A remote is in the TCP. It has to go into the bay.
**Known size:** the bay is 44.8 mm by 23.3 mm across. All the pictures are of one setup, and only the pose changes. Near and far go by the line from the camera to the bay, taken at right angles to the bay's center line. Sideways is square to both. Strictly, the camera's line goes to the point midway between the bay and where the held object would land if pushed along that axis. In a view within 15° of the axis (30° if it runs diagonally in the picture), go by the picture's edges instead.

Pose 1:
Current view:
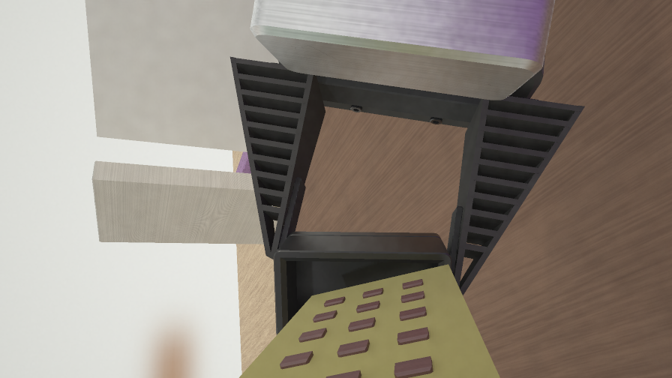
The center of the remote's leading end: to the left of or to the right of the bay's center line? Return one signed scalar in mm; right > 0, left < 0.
7.6
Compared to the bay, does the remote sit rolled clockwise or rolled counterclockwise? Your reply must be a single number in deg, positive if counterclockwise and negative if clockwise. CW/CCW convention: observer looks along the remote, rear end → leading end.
15
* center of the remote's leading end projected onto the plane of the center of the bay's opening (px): (386, 306)

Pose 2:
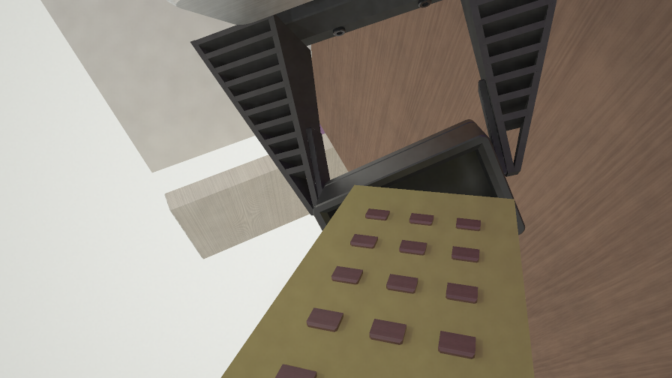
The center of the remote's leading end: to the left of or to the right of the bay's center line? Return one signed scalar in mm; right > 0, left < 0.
3.4
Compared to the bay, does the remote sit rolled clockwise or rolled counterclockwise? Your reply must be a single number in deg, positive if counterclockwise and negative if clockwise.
-25
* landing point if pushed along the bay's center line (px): (428, 214)

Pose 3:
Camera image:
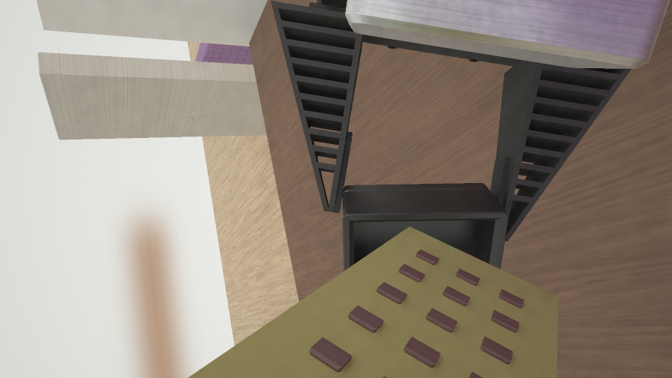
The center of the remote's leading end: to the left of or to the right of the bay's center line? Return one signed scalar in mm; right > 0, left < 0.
8.5
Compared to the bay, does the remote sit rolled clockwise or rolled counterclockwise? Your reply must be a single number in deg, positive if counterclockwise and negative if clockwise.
-17
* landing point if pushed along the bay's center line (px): (446, 241)

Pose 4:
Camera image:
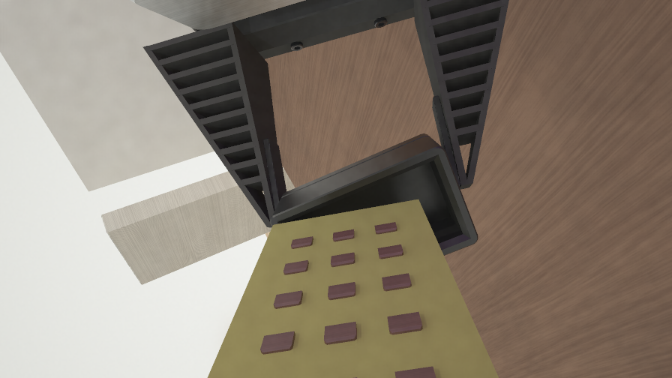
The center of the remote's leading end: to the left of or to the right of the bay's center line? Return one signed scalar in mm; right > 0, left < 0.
-6.7
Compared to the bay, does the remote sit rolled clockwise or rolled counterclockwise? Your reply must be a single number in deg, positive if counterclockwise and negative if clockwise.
-13
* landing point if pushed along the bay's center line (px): (351, 239)

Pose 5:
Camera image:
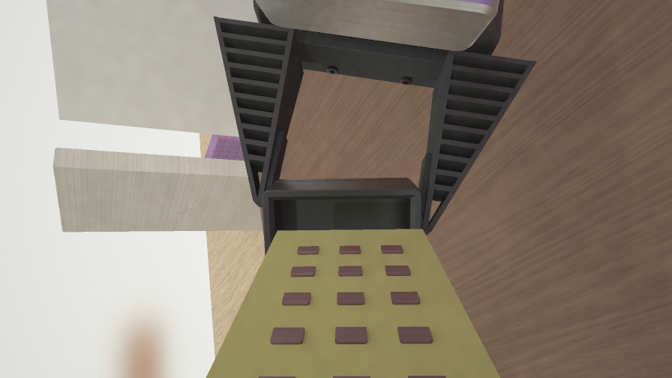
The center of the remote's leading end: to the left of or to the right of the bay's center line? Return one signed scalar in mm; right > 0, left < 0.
2.5
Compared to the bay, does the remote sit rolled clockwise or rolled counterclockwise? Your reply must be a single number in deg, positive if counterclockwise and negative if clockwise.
0
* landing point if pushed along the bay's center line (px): (349, 238)

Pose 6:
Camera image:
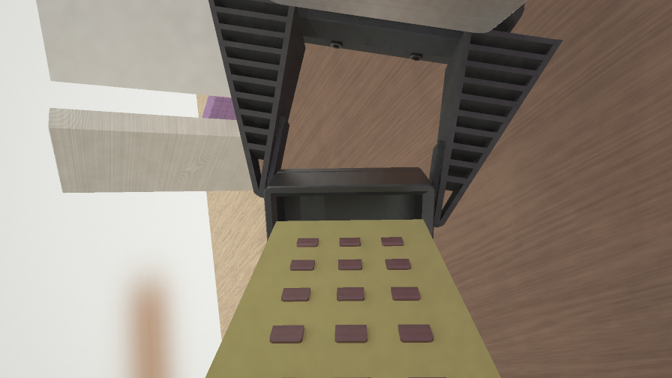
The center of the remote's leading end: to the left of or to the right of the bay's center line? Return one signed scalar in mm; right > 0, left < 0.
0.0
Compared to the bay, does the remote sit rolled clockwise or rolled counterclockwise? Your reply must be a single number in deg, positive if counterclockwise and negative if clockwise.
0
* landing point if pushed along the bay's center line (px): (349, 232)

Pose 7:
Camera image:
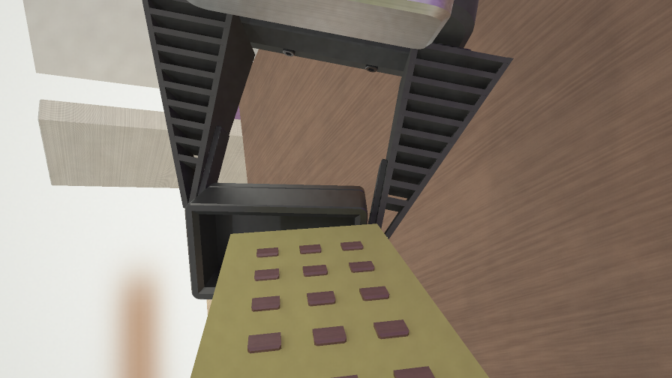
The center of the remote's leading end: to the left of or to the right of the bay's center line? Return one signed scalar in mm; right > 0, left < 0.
8.4
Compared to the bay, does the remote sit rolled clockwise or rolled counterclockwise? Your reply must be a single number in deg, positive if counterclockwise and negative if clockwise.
2
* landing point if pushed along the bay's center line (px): (307, 253)

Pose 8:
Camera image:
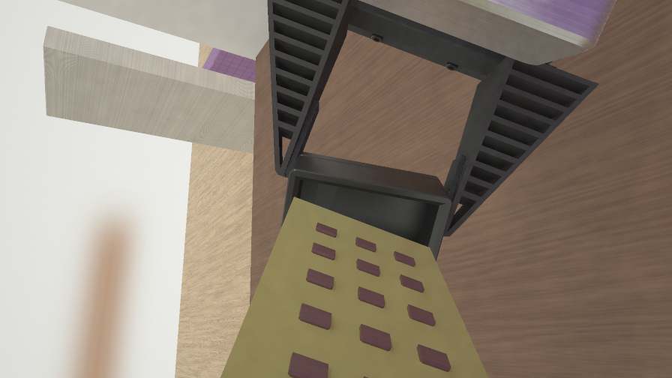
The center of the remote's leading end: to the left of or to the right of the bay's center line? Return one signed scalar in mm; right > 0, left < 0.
-3.8
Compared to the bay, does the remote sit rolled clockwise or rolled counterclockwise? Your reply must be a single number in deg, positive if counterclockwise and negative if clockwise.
-11
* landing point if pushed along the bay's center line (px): (351, 224)
